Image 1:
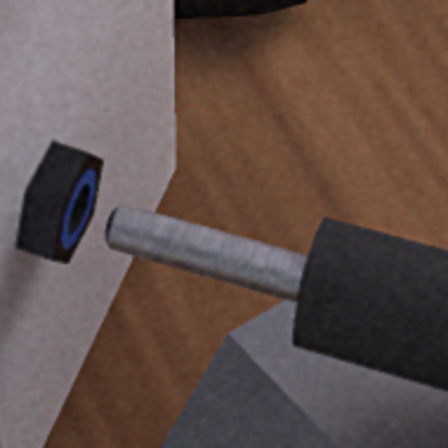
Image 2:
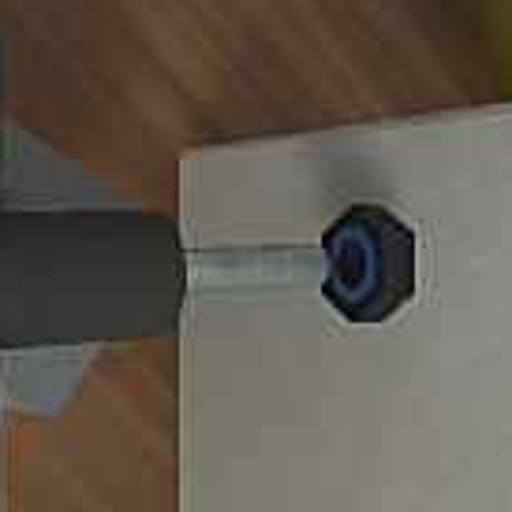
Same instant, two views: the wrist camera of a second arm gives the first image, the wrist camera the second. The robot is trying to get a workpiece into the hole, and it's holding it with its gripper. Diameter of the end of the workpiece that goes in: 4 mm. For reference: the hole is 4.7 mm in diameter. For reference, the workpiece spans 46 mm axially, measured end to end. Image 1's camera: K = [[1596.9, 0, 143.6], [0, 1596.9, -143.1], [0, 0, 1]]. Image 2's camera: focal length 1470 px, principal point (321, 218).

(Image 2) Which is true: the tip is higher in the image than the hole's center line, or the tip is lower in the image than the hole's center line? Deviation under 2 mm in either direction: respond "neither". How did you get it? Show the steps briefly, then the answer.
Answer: Tip at (319, 265), hole at (351, 263)
Gap along the axis ≈ 2.9 mm
Pushed straight in, it lands at (345, 265)
Its miss has a component of 1.6 px down in the image
Scale that way ≈ 10.76 px/mm
Offset = 1.6 / 10.76 = 0.1 mm
=> neither
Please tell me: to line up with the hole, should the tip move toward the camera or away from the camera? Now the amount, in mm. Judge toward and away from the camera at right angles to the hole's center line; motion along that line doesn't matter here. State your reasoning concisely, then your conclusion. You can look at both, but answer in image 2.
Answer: Image 2: tip at (319, 265), hole at (351, 263)
Image 1: tip at (110, 224), hole at (78, 209)
Let g be the gap along the axis, d the offset away from image 2's camera, and s the offset downward in image 2
s ≈ 0.2 mm
In image 2 it looks 2.9 mm out along the axis: 0.8 g + 0.61 d = 2.9
In image 1 it looks 0.4 mm across the axis (down is positive): 0.51 d - 0.86 s = 0.4
Solving: g = 2.8 mm, d = 1.1 mm
=> Toward, 1.1 mm
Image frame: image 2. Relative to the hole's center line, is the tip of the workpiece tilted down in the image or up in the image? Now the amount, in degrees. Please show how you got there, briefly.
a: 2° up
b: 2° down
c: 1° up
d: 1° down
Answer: Tip at (319, 265)
30 mm back along its center line: (21, 279)
If it were straight, that would be at (14, 263)
The difference has a component of 15.9 px down in the image
At about 12.56 px/mm, that's 15.9 / 12.56 = 1.3 mm
Its tail end leans asin(1.3 / 30) = 2° that way, so its tip points up in the image
=> a
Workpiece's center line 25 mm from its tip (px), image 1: (392, 304)
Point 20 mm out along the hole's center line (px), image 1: (297, 285)
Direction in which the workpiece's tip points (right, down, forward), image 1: [-0.94, -0.20, 0.29]
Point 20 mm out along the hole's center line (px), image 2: (162, 262)
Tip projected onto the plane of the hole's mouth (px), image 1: (80, 214)
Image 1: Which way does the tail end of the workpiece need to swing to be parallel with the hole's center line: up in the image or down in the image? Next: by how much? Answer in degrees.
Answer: Down, 3°
